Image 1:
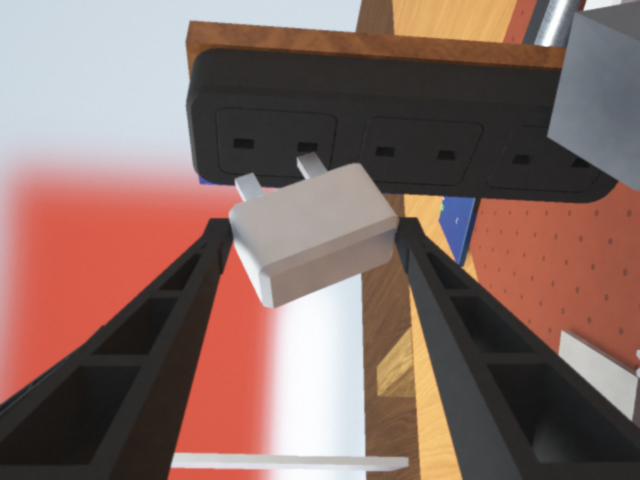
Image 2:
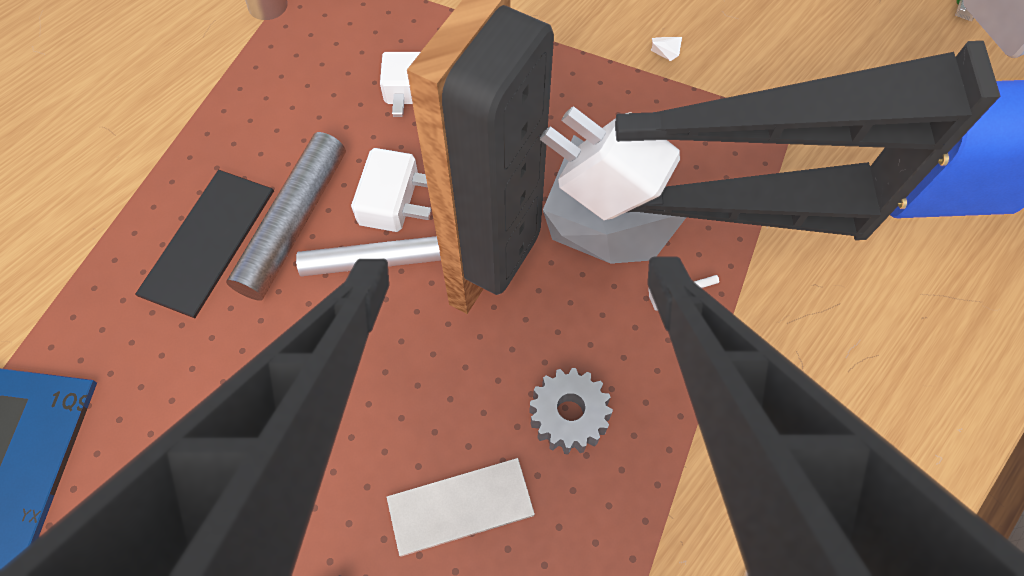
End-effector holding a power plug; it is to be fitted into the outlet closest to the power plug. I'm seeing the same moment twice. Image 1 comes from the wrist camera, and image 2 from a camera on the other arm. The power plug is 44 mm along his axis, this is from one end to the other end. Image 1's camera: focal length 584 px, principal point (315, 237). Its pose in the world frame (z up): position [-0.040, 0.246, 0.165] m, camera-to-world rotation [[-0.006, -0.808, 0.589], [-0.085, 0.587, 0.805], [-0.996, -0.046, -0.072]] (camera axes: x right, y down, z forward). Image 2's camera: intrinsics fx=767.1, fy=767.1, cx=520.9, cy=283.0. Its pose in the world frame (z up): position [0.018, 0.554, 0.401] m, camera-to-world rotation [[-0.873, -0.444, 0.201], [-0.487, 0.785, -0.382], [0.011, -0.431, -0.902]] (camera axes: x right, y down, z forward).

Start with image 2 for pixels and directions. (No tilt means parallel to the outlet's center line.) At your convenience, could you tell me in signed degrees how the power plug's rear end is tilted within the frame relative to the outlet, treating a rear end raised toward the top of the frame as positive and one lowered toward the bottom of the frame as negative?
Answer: -12°
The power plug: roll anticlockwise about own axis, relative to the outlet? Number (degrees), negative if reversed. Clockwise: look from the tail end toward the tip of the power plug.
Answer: 5
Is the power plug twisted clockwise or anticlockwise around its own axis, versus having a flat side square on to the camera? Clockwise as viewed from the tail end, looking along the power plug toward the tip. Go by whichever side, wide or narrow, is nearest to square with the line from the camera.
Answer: Clockwise
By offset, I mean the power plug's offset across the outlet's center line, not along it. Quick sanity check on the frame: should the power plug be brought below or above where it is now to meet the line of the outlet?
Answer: Below
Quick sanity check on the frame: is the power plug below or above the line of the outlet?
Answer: Above
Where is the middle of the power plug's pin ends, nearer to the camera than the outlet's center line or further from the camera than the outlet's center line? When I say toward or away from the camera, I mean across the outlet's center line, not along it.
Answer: Further
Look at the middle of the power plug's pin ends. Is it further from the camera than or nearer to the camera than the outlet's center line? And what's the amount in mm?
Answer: 1 mm further
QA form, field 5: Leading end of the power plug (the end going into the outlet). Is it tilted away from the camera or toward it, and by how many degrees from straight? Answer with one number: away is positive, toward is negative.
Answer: -22°
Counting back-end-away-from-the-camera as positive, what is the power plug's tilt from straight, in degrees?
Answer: 22 degrees
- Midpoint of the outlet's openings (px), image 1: (275, 145)
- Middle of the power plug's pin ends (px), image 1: (275, 168)
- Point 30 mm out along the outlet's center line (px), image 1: (272, 213)
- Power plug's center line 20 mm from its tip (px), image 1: (300, 210)
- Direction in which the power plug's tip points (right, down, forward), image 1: [-0.43, -0.73, 0.53]
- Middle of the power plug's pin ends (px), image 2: (555, 123)
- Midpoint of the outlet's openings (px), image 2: (524, 113)
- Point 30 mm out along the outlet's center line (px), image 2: (595, 145)
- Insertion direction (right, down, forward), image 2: [-0.87, -0.44, 0.20]
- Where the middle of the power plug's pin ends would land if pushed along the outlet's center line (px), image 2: (526, 110)
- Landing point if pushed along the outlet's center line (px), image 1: (276, 142)
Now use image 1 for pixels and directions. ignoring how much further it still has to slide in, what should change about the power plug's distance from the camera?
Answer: make it farther
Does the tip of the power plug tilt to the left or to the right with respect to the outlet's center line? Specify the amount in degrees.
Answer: 25° left
